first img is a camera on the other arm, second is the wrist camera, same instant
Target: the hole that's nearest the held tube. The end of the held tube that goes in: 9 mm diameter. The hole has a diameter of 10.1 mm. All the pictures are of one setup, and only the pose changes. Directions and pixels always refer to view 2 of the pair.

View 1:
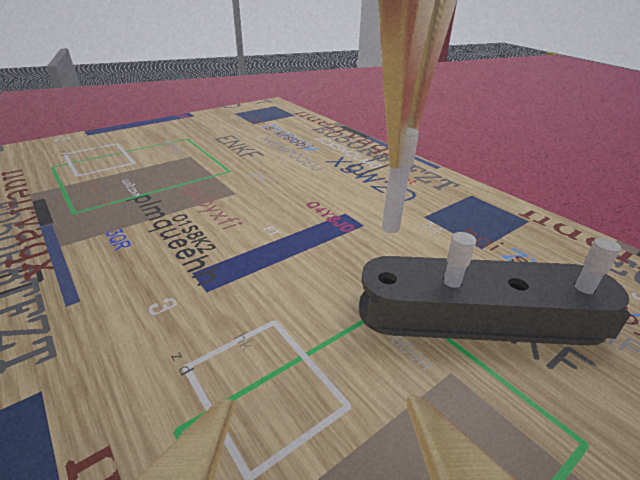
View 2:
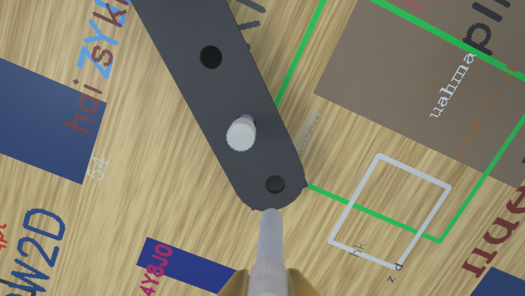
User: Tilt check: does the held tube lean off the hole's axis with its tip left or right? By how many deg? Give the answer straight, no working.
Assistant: right, 3°
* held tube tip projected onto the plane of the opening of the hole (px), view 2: (270, 189)

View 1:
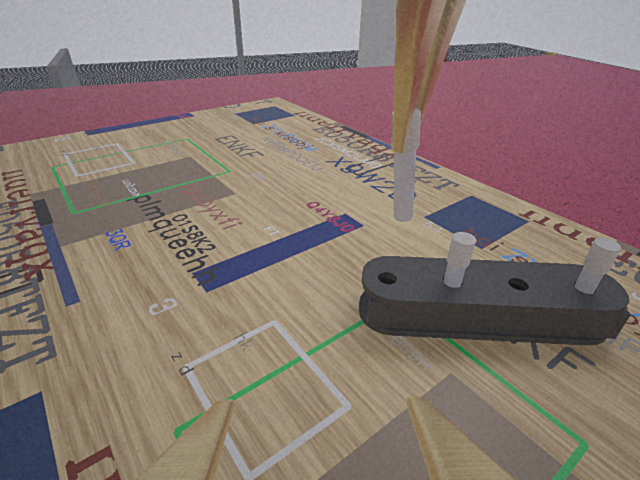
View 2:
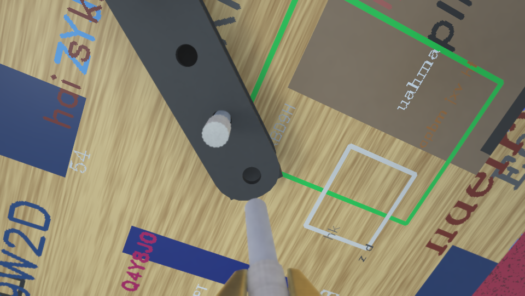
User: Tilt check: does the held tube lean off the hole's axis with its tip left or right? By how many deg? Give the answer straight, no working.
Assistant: left, 4°
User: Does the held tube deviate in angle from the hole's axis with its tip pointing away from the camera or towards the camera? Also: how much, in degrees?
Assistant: towards, 5°
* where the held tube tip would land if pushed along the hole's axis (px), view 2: (254, 169)

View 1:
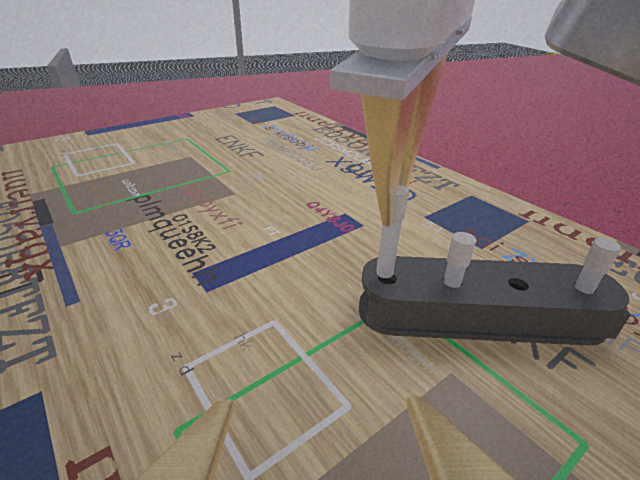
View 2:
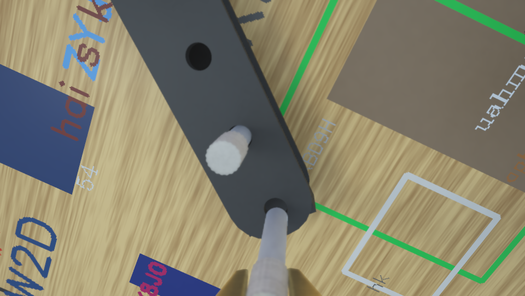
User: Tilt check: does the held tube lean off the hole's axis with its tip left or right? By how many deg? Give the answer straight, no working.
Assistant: 0°
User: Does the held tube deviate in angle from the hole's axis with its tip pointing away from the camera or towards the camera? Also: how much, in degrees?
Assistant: 0°
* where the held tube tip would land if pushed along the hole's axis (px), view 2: (277, 212)

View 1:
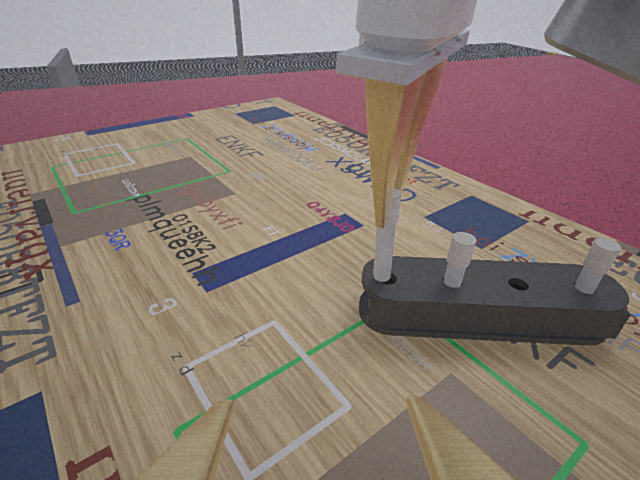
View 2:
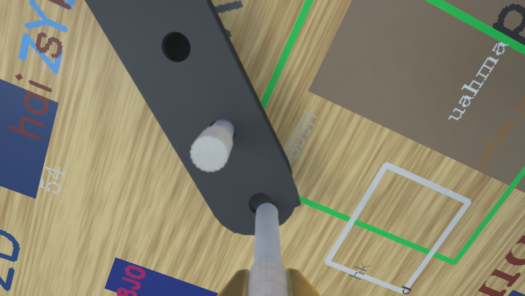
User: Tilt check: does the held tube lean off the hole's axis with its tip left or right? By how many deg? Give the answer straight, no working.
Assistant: 0°
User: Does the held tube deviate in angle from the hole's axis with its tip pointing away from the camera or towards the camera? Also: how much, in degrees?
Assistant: towards, 2°
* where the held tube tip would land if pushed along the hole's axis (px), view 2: (266, 209)

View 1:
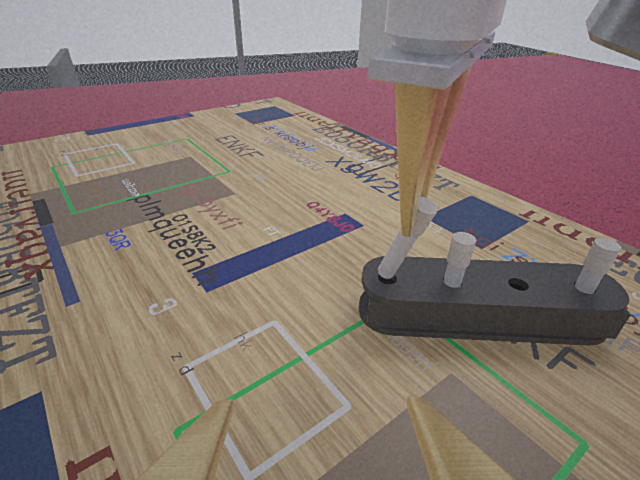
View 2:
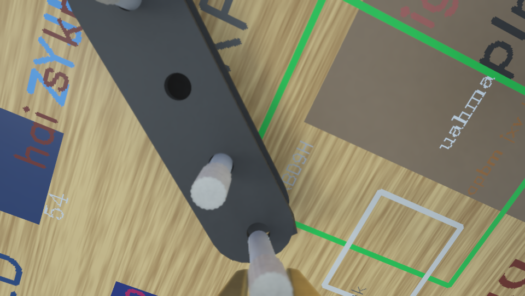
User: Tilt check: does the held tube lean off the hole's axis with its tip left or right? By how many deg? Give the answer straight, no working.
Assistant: left, 4°
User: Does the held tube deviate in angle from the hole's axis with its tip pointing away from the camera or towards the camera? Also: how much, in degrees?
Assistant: away, 18°
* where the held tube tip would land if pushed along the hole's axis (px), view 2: (258, 236)

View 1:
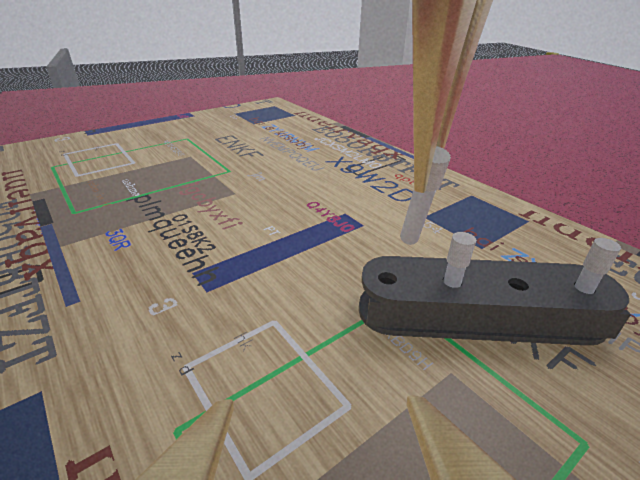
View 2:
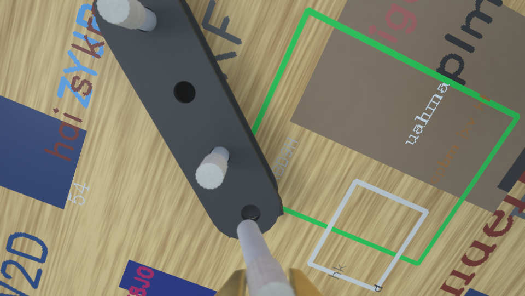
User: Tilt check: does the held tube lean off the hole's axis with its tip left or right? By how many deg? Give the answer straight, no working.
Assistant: left, 10°
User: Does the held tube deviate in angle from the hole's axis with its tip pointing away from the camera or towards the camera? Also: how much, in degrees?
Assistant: away, 9°
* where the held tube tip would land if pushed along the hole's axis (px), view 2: (250, 200)
